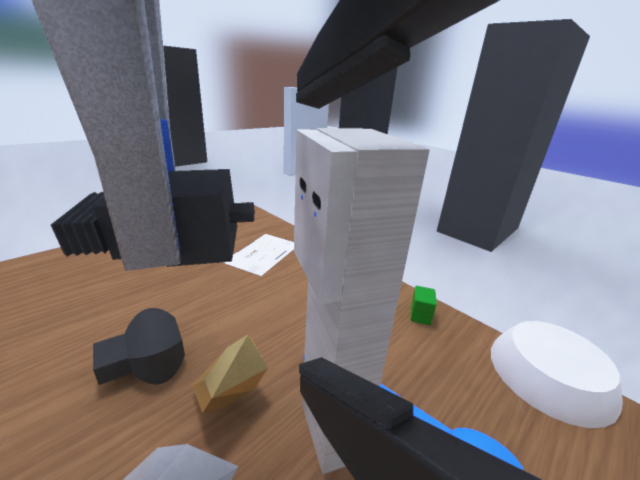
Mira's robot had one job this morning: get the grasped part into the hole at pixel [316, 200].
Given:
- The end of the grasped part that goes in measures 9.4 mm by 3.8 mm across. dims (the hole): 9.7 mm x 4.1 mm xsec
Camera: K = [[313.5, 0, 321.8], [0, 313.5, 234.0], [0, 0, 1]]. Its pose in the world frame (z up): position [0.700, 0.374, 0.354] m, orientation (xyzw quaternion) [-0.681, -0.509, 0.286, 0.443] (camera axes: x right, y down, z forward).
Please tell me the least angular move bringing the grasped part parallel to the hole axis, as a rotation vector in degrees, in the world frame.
[-3, 0, 9]
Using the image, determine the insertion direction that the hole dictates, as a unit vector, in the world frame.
[0.00, 1.00, 0.00]
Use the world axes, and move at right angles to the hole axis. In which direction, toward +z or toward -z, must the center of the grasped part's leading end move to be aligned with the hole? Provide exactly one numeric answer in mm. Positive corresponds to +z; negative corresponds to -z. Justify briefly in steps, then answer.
Move toward the bottom of the picture ≈ -2.4 mm, along [0.37, 0.00, -0.93]
Move away from the viewer ≈ 7.2 mm, along [-0.93, 0.00, -0.37]
z: -2.4 × -0.93 + 7.2 × -0.37 = -0.4 mm
Answer: -0.4
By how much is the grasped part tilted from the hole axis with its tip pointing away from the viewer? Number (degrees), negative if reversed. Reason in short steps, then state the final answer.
Tip at [254, 211]
50 mm back along its center line: [78, 221]
If it were straight, that would be at [61, 224]
The difference has a component of 13.4 px away from the viewer
At about 1.6 px/mm, that's 13.4 / 1.6 = 8.4 mm
Its tail end leans asin(8.4 / 50) = 10° that way, so its tip points toward the viewer
Answer: -10
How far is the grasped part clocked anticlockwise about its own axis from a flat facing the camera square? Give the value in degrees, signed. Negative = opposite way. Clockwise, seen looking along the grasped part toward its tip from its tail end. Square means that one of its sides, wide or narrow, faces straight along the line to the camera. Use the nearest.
-24
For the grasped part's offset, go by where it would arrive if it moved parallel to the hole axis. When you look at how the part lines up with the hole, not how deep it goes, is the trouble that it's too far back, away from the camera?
No
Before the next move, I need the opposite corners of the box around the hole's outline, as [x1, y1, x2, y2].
[312, 192, 320, 209]
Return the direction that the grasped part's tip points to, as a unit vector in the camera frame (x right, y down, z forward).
[0.99, -0.07, 0.15]
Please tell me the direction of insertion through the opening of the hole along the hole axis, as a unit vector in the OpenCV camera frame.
[0.95, -0.09, 0.31]
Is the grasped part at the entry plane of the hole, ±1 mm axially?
no
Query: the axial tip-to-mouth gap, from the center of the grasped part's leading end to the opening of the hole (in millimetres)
23.0
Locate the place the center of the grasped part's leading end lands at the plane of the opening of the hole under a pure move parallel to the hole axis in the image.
[323, 207]
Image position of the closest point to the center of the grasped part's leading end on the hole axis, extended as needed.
[251, 204]
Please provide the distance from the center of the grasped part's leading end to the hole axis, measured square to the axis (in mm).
7.6
